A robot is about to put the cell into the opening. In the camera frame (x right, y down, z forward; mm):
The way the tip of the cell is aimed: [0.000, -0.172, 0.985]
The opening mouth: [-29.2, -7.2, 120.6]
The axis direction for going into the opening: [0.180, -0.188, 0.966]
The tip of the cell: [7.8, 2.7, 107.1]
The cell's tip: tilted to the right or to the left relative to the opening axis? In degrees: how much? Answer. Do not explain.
10 degrees left
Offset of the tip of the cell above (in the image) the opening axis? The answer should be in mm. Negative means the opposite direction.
-7
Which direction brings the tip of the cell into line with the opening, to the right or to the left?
Left
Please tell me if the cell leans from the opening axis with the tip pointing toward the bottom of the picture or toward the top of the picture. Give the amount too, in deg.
1 degree down
